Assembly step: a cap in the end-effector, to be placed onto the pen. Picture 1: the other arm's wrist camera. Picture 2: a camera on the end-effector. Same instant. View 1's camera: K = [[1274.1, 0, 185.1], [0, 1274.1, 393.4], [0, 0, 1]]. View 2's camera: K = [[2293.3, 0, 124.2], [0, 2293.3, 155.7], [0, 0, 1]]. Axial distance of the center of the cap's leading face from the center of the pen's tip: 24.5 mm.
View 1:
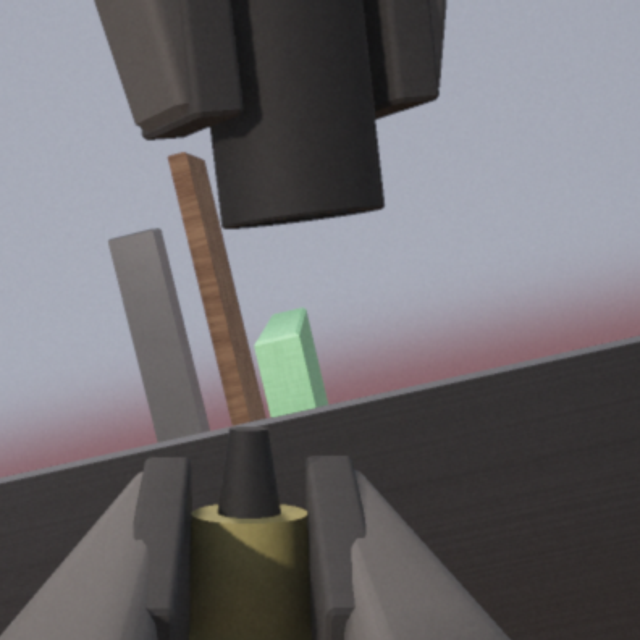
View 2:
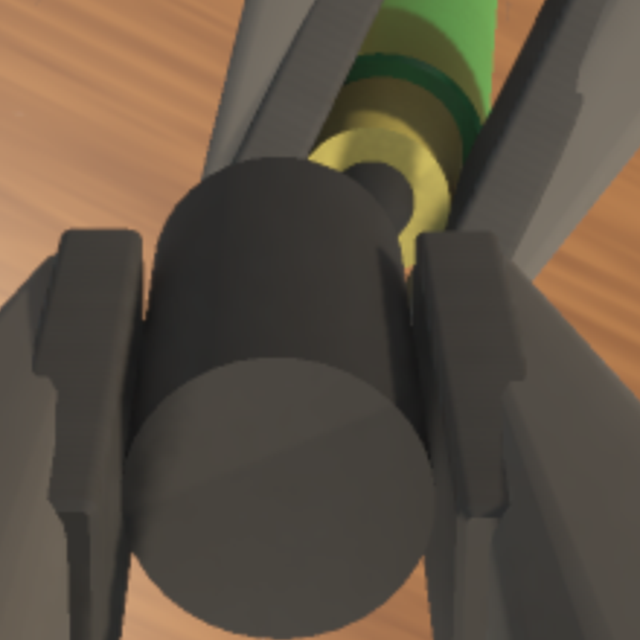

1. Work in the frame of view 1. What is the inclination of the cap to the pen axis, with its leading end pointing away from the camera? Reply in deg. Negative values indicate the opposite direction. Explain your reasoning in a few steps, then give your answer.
If it were straight, the cap would be seen about 93° from end-on
It's seen about 92° from end-on
Its back end leans 93 - 92 = 1° towards the camera, so its leading end points away from the camera
Answer: 1
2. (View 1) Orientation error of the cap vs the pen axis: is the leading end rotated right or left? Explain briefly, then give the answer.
Leading end at (303, 219)
20 mm back along its center line: (282, 43)
If it were straight, that would be at (302, 42)
The difference has a component of 19.6 px left
At about 8.81 px/mm, that's 19.6 / 8.81 = 2.2 mm
Its back end leans asin(2.2 / 20) = 6° that way, so its leading end points right
Answer: Right
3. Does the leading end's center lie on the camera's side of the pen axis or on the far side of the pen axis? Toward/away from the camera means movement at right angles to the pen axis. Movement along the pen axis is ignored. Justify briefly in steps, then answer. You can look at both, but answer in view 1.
View 1: leading end at (303, 219), pen at (248, 428)
View 2: leading end at (278, 273), pen at (363, 237)
Let g be the gap along the axis, d the offset away from view 1's camera, and s the offset to the right in view 1
s ≈ 6.5 mm
In view 1 it looks 24.1 mm out along the axis: 0.99 g + 0.11 d = 24.1
In view 2 it looks 4.1 mm out along the axis: 0.32 g + 0.91 d - 0.25 s = 4.1
Solving: g = 24.6 mm, d = -2.4 mm
Answer: Camera's side
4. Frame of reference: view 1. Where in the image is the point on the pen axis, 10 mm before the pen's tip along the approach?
(247, 344)
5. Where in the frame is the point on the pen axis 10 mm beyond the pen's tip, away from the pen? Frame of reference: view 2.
(355, 275)
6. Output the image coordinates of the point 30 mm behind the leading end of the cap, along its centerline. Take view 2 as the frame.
(277, 449)
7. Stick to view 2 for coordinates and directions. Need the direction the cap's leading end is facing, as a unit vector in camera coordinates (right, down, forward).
[0.06, -0.32, 0.94]
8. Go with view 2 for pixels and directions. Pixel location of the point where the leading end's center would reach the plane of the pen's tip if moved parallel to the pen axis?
(308, 179)
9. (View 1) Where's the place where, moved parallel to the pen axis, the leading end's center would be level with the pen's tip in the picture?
(304, 430)
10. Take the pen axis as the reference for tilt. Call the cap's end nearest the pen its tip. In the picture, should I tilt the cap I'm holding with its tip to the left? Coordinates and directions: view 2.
No
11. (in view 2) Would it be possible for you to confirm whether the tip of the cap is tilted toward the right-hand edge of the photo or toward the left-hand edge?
It is tilted toward the left-hand edge.
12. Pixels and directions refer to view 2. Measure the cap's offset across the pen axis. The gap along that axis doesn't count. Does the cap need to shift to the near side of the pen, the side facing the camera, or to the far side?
far
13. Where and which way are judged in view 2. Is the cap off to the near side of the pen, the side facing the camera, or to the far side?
near
